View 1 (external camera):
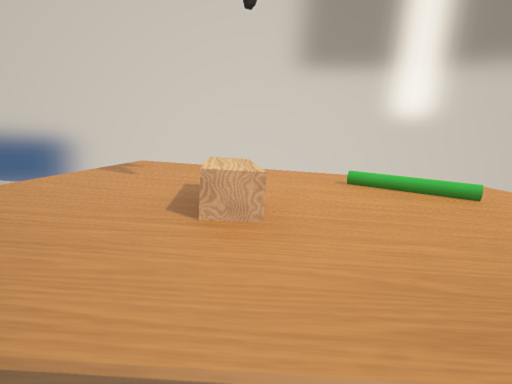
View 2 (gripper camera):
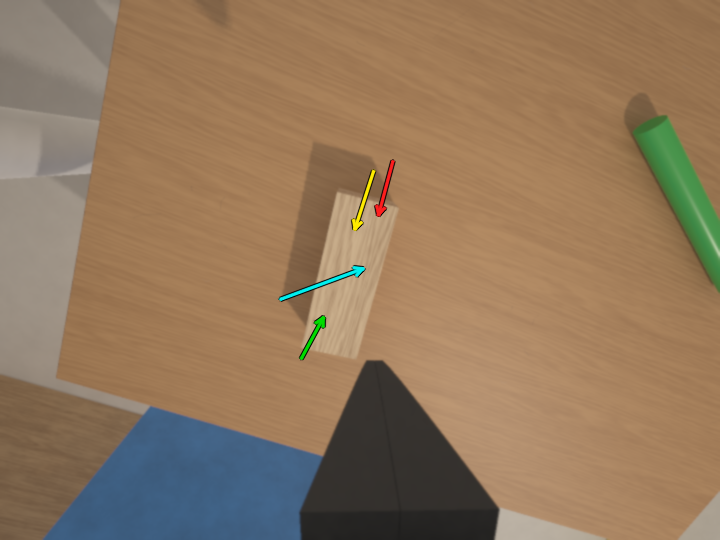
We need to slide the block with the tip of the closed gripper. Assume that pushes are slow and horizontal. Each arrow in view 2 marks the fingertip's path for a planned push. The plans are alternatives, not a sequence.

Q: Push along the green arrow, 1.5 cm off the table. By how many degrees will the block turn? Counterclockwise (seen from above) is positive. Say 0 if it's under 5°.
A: 0

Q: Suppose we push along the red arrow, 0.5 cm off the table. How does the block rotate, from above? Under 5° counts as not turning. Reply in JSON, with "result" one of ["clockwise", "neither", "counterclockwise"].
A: {"result": "neither"}
